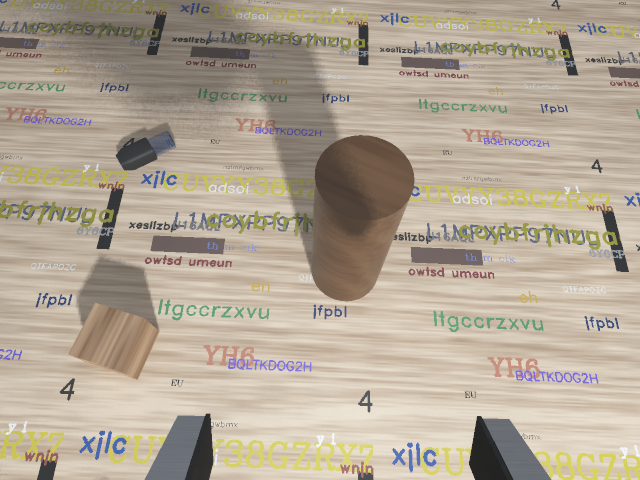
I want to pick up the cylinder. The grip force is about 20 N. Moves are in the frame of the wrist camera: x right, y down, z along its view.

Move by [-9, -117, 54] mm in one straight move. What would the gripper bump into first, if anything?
Nothing
